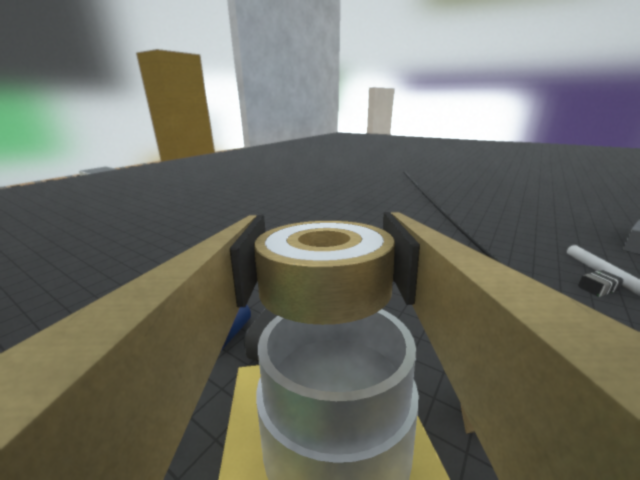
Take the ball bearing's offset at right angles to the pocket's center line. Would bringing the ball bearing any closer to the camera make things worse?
No

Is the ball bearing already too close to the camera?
No

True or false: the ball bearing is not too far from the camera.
False

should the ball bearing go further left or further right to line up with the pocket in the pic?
further right

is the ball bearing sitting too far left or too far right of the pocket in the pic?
too far left
